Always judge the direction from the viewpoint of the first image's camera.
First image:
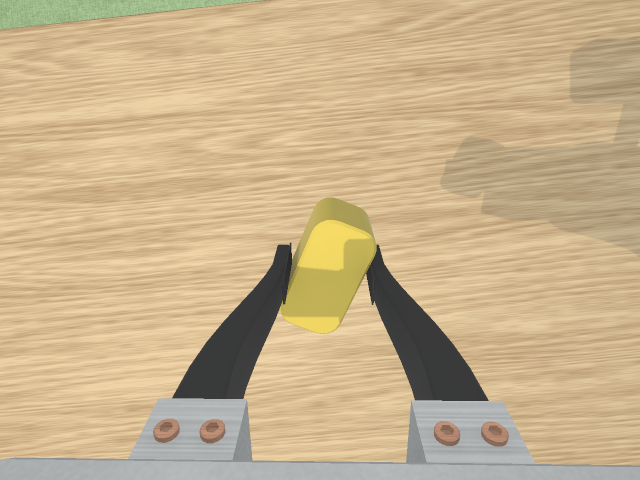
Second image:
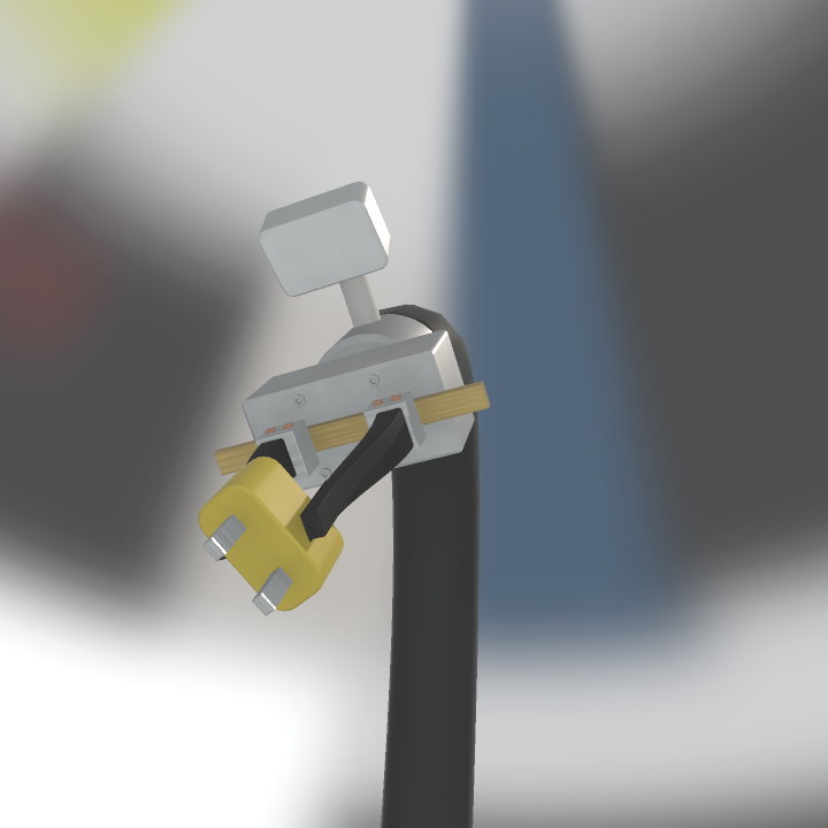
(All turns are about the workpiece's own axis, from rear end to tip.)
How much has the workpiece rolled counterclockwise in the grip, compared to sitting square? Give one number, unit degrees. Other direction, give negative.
-23
